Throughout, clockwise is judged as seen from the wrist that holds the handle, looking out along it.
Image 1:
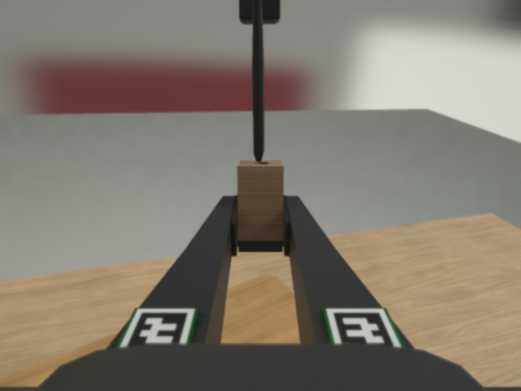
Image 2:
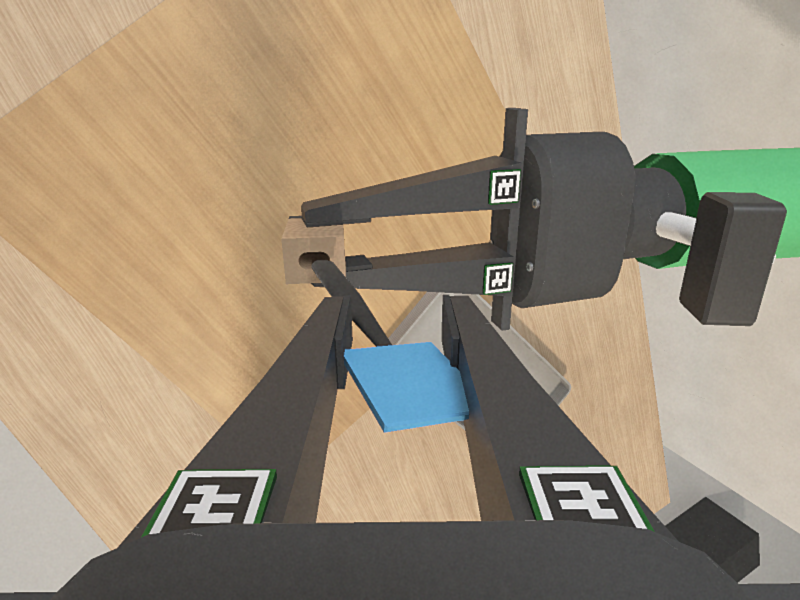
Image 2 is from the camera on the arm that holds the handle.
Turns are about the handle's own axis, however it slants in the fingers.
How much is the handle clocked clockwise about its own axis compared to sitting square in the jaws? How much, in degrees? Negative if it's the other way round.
5.9
